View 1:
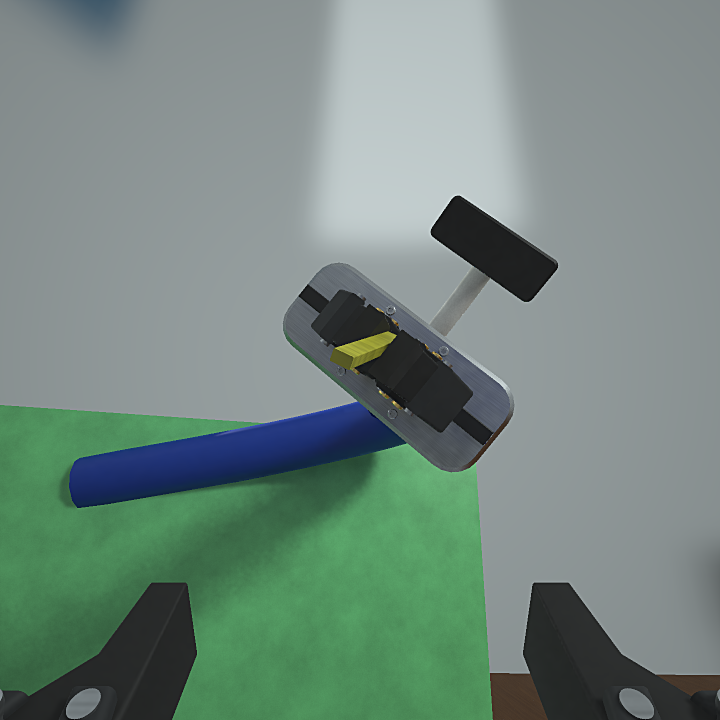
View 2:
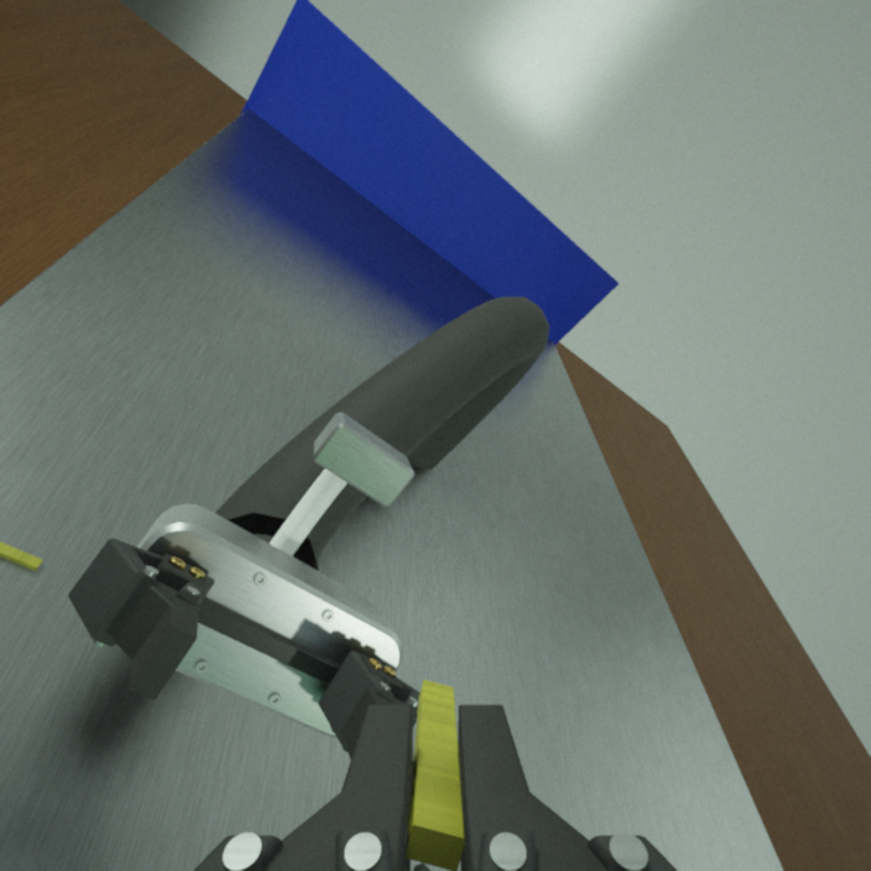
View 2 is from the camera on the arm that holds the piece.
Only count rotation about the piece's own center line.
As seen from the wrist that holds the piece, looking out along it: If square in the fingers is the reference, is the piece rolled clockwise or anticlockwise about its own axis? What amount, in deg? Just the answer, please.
clockwise, 14 deg
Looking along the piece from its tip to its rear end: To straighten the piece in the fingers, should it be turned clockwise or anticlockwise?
clockwise
